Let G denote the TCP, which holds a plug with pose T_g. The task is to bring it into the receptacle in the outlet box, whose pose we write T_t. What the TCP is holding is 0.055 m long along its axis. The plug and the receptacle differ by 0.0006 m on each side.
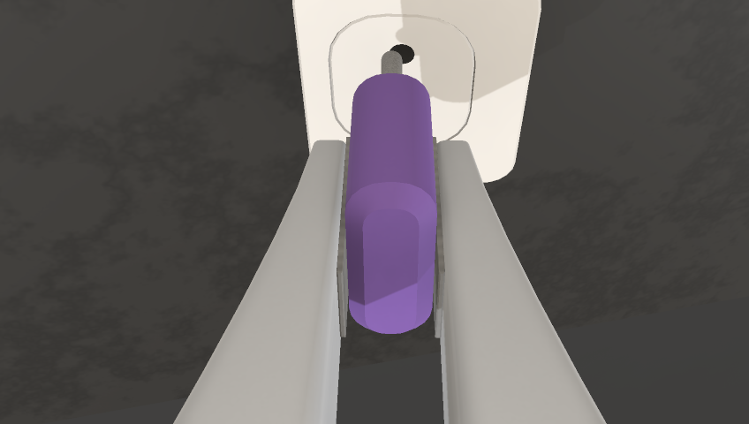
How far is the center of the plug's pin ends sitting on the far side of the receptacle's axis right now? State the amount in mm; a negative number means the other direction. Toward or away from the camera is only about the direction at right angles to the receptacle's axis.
-3
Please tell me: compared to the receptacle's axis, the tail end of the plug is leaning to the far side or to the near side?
near side
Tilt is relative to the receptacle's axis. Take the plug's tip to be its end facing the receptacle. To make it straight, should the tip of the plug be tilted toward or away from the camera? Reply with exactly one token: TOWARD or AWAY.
TOWARD
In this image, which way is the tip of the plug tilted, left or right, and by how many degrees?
Left, 2 degrees
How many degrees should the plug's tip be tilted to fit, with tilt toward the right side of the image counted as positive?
2°
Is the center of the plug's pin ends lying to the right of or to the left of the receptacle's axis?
left
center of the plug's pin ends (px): [391, 96]
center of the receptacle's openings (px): [401, 86]
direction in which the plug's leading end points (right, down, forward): [0.01, -0.65, 0.76]
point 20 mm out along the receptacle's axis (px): [397, 151]
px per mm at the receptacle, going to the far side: 3.3
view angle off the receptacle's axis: 43 degrees
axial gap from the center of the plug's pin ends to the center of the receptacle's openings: 7 mm
